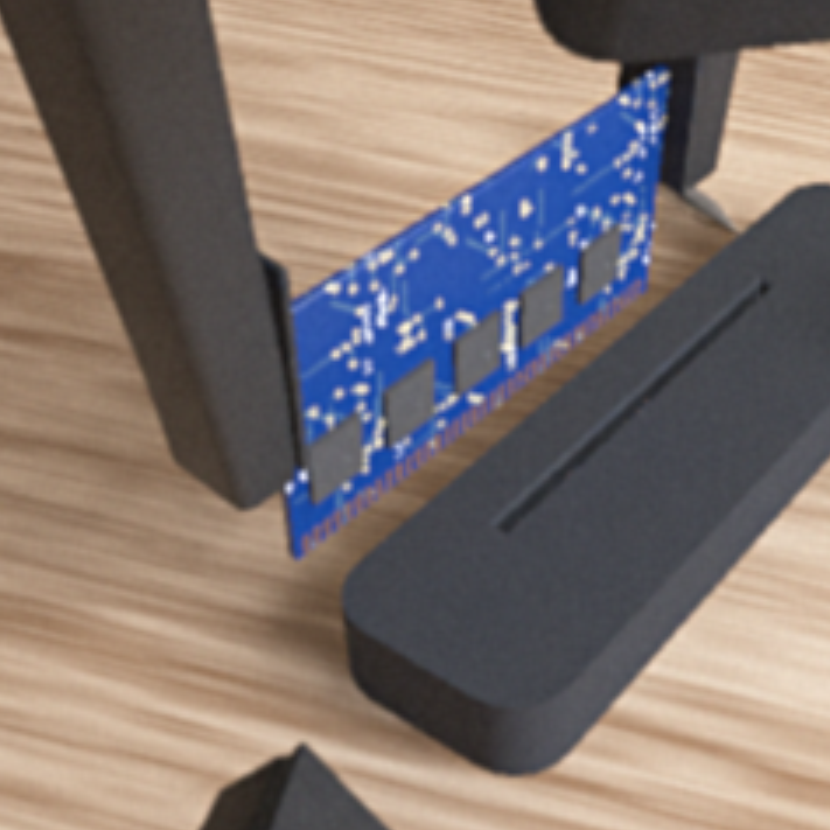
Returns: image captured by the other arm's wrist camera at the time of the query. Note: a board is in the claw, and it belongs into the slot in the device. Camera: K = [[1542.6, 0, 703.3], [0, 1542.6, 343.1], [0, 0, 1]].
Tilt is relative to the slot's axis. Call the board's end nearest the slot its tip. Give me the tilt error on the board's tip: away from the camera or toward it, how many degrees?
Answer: Away from the camera, 5°
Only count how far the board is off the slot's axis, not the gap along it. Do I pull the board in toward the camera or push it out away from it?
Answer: Push it out away from the camera, 16.8 mm.
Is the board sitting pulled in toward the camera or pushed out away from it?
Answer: Pulled in toward the camera, 16.8 mm.
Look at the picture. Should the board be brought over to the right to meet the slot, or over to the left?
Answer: right
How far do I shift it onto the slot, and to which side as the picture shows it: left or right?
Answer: 26.1 mm to the right
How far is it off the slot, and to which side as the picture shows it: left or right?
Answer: 26.1 mm to the left
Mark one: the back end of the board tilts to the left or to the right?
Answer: right
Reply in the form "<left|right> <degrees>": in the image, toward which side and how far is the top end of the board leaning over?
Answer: right 2
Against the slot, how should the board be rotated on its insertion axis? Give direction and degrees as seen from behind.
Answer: Anticlockwise 4°
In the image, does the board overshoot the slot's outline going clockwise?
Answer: Yes.
